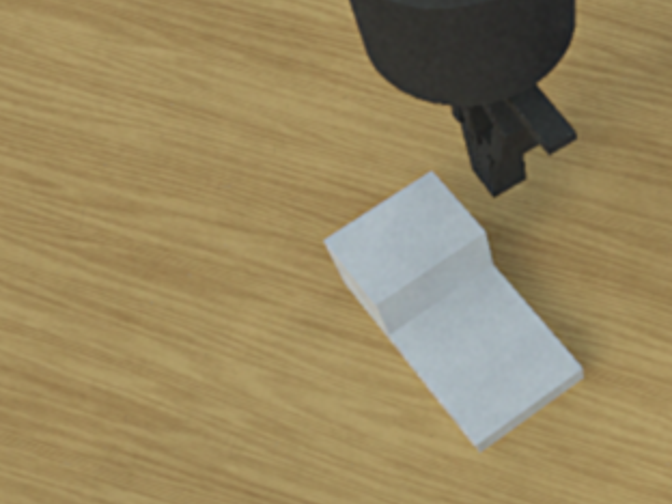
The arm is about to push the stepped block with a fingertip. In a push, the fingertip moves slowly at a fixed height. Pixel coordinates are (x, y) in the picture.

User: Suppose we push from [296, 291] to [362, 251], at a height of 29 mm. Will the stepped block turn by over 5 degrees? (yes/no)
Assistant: yes
